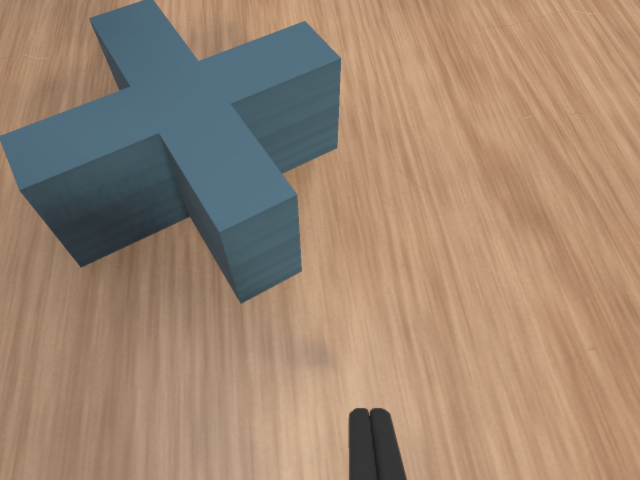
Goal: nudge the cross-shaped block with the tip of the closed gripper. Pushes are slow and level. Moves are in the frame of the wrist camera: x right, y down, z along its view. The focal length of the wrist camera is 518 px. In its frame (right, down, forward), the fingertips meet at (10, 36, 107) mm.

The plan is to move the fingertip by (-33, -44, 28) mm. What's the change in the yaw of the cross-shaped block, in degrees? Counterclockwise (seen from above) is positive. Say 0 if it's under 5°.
0
